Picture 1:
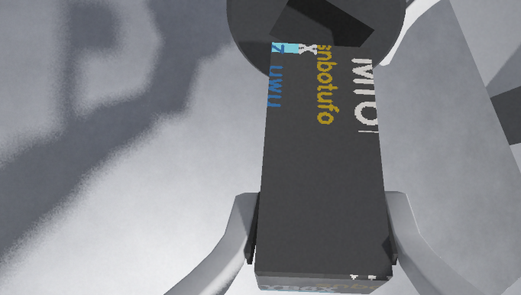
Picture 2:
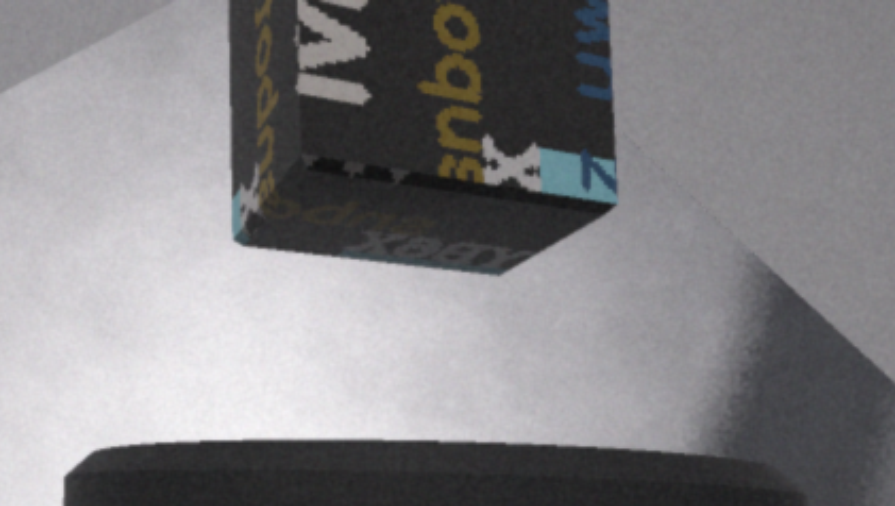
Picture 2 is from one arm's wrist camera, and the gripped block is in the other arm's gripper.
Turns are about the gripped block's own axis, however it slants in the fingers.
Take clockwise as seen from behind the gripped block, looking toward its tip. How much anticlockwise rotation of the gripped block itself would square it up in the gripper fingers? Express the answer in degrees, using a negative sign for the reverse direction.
7
